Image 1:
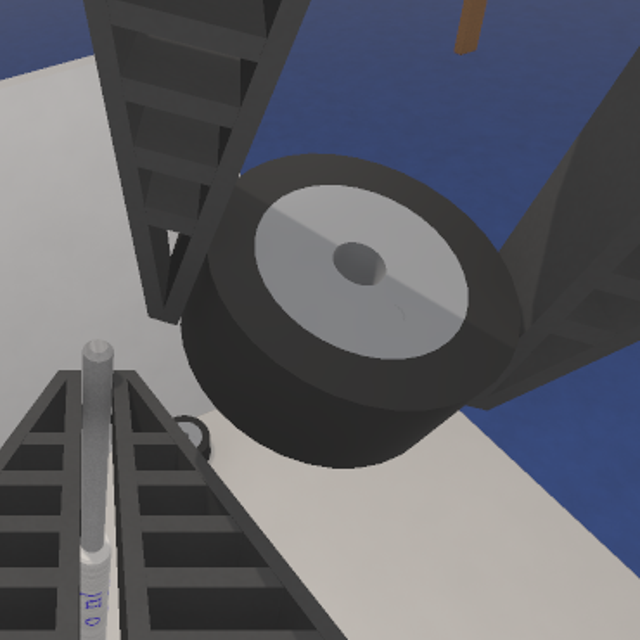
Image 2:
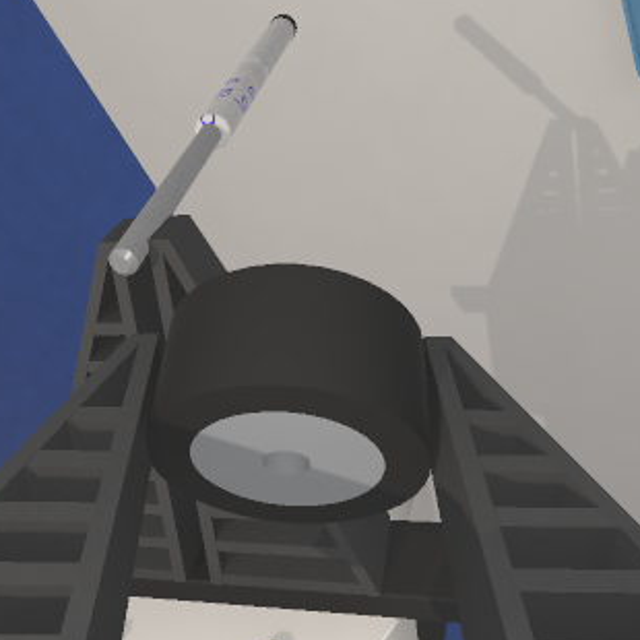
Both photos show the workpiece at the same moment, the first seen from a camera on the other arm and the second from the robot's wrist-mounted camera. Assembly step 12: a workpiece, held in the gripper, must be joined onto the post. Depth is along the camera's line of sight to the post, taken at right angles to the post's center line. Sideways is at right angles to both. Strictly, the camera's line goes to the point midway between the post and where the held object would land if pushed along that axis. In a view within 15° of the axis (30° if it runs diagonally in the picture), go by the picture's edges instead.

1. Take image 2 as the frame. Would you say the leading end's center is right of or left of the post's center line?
right

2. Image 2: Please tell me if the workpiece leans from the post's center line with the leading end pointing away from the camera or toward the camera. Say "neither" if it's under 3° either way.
toward

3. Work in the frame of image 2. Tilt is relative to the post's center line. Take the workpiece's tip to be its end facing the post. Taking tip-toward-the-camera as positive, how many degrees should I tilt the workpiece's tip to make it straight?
-14 degrees

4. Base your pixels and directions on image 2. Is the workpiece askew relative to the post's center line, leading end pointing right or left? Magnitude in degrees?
left, 12°

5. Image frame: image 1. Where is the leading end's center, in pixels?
(308, 339)

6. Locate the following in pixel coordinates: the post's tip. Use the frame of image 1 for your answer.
(98, 346)

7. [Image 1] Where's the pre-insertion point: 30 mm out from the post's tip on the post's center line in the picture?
(103, 196)

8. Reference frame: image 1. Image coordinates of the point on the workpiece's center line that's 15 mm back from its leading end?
(345, 284)

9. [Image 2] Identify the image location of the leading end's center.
(295, 342)

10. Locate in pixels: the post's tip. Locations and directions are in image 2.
(121, 265)

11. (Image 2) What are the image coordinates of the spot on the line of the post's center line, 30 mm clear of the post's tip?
(43, 378)

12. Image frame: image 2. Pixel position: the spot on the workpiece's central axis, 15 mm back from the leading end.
(288, 429)

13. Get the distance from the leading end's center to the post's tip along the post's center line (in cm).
1.1 cm

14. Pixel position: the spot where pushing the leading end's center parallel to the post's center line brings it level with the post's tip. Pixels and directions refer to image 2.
(305, 302)

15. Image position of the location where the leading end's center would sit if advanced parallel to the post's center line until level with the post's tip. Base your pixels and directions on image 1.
(294, 388)

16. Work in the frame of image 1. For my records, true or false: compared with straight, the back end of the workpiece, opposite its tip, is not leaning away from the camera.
True

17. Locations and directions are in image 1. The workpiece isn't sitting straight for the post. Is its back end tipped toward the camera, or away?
Toward
